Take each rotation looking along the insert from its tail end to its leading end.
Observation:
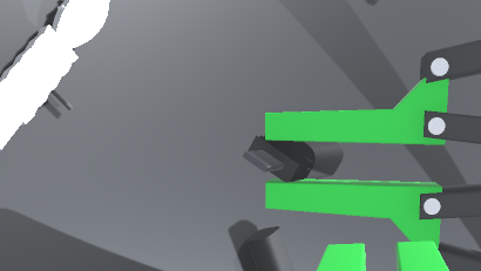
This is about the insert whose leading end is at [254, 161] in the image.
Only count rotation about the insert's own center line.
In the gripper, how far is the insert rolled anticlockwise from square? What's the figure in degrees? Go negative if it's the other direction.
+30
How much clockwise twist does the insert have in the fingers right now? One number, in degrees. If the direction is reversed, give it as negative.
-30
